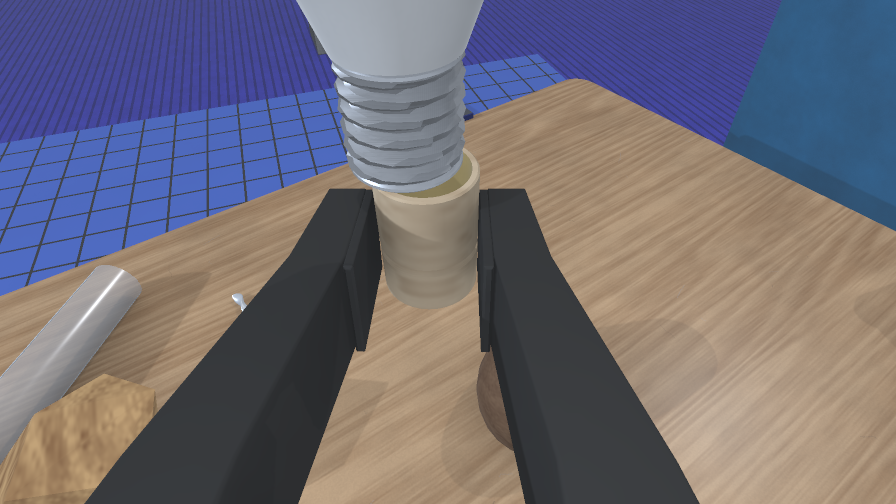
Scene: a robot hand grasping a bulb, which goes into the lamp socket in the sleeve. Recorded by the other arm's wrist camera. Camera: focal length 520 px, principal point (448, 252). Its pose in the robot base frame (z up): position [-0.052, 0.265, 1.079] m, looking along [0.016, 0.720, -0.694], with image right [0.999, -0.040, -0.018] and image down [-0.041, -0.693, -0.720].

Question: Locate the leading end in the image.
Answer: (406, 159)
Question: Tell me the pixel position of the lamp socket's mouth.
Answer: (425, 168)
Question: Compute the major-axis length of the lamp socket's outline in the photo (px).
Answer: 94
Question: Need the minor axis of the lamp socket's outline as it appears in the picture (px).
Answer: 56
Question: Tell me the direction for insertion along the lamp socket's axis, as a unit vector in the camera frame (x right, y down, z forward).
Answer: [0.01, 0.71, 0.71]
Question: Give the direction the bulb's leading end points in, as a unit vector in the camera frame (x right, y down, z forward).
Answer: [0.01, 0.71, 0.71]
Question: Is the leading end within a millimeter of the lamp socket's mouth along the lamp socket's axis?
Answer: No
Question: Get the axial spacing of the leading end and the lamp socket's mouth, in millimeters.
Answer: 17
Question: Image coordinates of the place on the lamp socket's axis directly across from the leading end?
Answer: (420, 89)
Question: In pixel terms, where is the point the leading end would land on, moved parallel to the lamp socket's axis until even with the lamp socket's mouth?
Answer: (413, 242)
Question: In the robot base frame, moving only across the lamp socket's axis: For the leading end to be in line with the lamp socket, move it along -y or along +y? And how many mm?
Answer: 21 mm +y
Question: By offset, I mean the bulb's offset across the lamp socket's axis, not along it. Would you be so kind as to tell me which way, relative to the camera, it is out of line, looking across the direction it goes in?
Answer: Toward the camera
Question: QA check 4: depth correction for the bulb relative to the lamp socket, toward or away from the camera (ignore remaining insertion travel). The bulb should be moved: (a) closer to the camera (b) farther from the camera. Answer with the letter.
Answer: b
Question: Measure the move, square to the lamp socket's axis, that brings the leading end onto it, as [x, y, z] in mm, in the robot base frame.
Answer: [2.1, 20.9, 0.4]
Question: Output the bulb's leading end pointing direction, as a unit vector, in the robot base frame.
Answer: [0.00, 0.02, -1.00]
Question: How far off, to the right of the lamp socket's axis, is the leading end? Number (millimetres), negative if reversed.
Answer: -3
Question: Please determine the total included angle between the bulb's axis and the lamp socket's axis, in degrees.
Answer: 0
